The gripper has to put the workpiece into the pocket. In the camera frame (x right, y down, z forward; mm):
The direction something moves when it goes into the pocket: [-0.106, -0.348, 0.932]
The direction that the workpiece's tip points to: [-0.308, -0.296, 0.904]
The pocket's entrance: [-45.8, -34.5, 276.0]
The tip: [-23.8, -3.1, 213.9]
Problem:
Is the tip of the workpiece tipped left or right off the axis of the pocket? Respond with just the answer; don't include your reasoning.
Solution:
left
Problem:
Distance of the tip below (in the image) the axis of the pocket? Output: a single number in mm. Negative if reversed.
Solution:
8
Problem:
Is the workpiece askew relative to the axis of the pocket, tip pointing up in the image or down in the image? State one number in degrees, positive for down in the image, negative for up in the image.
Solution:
2
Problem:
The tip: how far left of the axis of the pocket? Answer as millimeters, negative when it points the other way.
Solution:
-14
